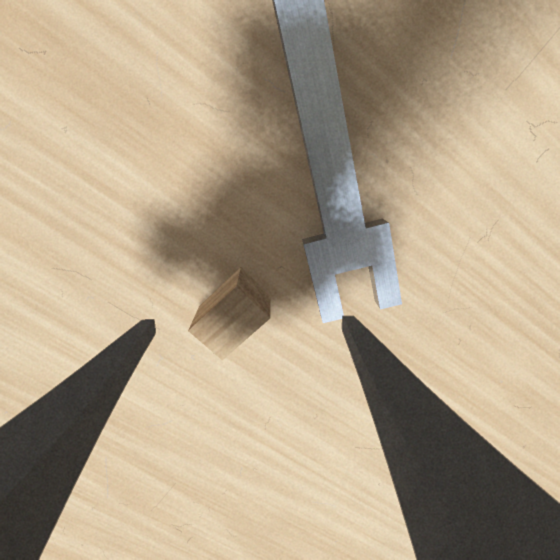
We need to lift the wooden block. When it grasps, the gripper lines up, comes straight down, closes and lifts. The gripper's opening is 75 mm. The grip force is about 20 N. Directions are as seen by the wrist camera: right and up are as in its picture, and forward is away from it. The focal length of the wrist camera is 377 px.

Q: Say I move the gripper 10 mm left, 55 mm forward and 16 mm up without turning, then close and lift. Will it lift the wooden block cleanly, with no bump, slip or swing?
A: No

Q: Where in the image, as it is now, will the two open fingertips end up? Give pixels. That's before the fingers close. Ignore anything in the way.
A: [170, 284] and [307, 282]

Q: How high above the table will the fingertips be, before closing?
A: 15 mm
